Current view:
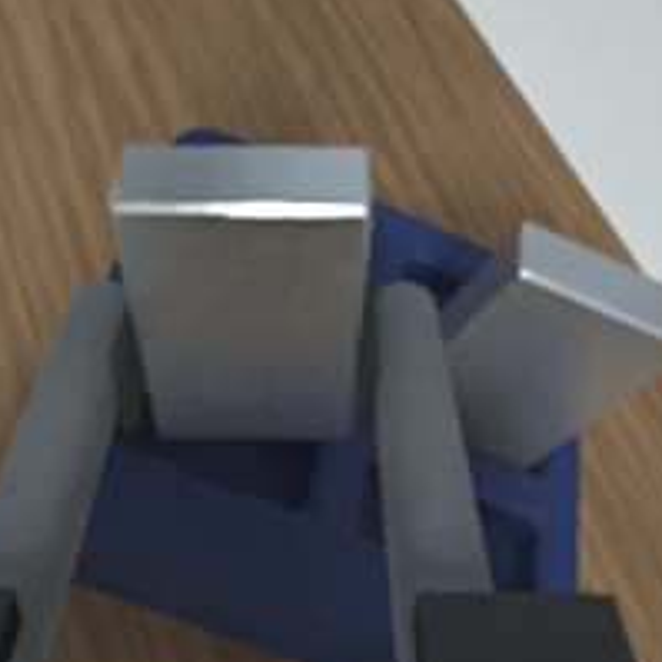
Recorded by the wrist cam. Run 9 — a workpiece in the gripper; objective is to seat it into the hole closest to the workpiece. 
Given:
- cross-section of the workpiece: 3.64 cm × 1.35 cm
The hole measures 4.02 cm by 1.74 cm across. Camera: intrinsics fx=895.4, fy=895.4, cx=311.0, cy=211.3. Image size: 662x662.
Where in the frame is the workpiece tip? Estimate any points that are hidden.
(256, 408)

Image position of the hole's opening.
(224, 434)

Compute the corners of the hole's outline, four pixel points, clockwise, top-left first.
(142, 359), (326, 432), (308, 512), (111, 436)

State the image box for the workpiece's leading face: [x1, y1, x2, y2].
[163, 381, 346, 437]

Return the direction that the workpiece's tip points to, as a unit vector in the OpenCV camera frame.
[-0.01, 0.68, 0.73]

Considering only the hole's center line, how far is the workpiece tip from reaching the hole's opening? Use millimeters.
7 mm

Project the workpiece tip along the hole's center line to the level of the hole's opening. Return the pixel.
(245, 422)

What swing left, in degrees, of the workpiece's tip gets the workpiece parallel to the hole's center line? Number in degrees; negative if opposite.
21

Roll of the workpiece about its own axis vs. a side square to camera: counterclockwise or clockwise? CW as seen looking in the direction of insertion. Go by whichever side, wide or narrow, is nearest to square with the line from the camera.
Clockwise

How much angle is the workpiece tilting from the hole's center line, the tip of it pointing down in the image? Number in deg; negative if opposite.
4

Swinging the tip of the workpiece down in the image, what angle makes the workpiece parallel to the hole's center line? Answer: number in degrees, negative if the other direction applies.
-4

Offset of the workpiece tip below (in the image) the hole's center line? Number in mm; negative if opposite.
-3

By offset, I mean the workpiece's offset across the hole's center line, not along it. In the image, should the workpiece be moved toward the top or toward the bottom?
Bottom

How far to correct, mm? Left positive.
4 mm

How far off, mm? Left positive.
-4 mm

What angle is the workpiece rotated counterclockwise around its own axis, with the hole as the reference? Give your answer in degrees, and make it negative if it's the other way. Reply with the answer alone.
12

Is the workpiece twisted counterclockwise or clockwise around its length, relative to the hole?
Counterclockwise

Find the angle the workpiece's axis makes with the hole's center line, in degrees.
21
